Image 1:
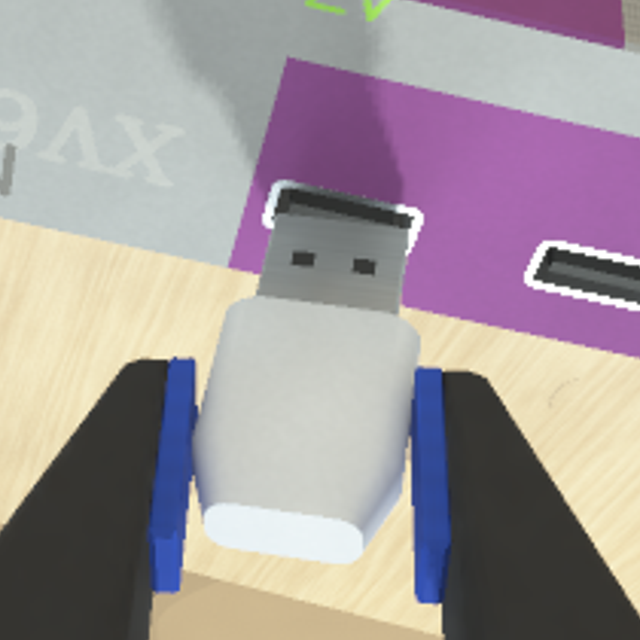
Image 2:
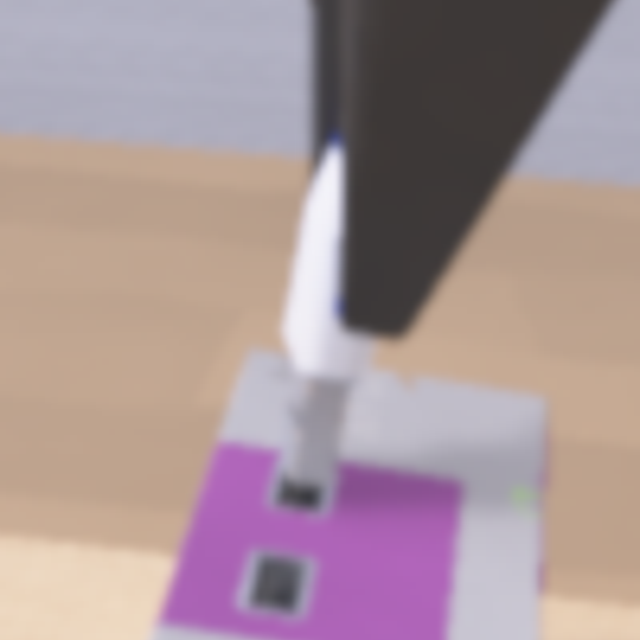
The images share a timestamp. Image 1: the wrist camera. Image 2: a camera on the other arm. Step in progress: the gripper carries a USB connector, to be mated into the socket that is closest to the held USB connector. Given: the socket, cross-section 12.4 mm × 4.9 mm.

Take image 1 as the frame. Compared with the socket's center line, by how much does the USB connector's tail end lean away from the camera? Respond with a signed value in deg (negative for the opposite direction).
-3
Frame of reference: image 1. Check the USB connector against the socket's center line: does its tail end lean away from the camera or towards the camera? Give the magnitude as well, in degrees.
towards, 3 degrees
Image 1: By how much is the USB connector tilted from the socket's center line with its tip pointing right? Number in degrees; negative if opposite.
4
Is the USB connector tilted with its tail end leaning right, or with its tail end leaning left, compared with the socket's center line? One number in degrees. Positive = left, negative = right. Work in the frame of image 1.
4
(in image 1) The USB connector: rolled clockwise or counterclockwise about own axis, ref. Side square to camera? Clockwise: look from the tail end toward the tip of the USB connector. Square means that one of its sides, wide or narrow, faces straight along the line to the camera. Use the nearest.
counterclockwise
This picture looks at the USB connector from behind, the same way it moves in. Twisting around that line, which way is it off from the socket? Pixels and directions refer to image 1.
Counterclockwise.
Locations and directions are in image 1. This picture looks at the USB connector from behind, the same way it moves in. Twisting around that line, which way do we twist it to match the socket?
Clockwise.
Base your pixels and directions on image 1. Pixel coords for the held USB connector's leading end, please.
(341, 237)
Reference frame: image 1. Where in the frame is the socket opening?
(342, 218)
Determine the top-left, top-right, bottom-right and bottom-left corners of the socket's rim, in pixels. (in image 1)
(281, 185), (415, 215), (401, 251), (270, 222)
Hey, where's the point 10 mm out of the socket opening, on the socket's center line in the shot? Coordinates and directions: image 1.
(334, 300)
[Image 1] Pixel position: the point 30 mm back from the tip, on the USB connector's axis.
(288, 504)
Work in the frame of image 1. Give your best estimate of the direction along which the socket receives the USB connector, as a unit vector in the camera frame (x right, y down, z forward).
[0.11, -0.70, 0.71]
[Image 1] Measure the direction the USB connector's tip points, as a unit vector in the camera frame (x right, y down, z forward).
[0.17, -0.66, 0.74]
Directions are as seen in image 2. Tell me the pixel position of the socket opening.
(302, 485)
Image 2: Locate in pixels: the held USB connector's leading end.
(304, 466)
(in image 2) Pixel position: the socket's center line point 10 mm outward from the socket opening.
(315, 397)
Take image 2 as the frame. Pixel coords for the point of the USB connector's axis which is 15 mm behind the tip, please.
(330, 330)
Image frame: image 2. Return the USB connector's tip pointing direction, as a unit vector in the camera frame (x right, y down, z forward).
[-0.19, 0.94, 0.29]
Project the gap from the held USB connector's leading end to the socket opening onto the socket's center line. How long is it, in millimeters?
2.3 mm
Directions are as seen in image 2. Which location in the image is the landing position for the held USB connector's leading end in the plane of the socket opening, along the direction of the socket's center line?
(301, 485)
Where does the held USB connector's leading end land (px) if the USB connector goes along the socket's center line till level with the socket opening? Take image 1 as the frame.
(343, 219)
